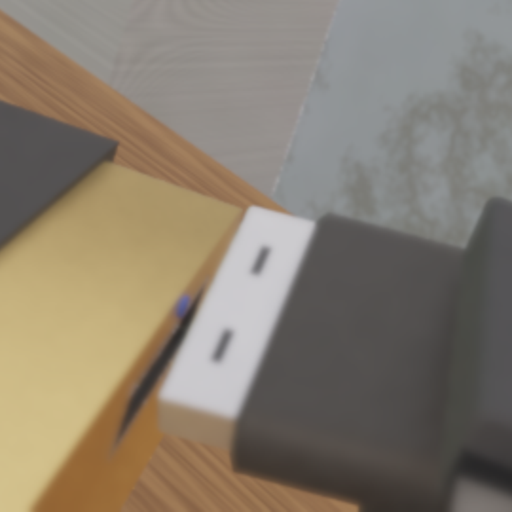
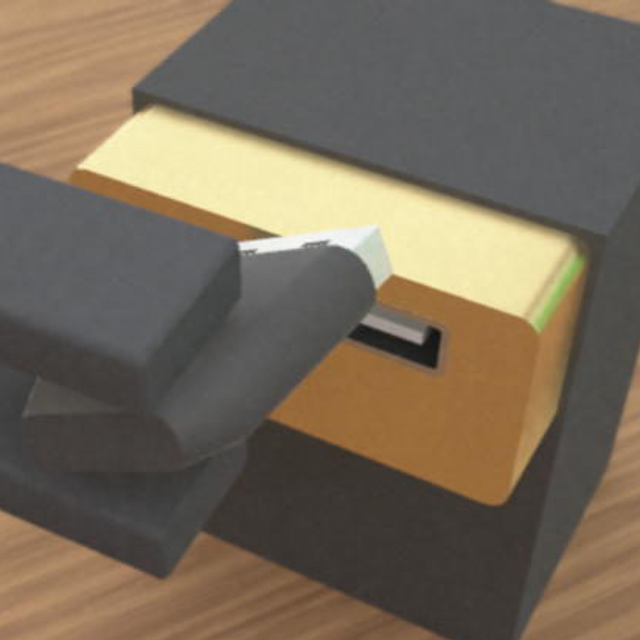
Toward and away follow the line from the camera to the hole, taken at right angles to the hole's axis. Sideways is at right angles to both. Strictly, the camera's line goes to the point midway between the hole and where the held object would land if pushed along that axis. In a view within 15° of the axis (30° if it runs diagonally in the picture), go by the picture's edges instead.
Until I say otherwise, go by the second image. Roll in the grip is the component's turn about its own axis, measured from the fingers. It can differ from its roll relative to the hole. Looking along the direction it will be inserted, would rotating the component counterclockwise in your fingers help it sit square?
No
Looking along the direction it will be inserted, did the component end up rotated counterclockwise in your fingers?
Yes
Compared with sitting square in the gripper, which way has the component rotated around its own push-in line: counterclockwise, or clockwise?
It has rotated counterclockwise, by 28 degrees.
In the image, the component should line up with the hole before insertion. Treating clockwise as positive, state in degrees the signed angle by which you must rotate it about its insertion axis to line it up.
+27°
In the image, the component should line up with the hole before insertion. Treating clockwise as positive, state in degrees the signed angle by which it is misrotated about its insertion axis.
-27°
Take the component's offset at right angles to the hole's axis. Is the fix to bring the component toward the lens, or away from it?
Away from the lens, 6 mm.
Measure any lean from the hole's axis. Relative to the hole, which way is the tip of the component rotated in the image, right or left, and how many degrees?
Right, 5 degrees
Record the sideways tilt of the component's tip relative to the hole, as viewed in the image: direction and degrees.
Right, 5°
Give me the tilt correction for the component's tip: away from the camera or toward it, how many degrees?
Toward the camera, 4°
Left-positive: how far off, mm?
8 mm
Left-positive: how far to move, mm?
-8 mm
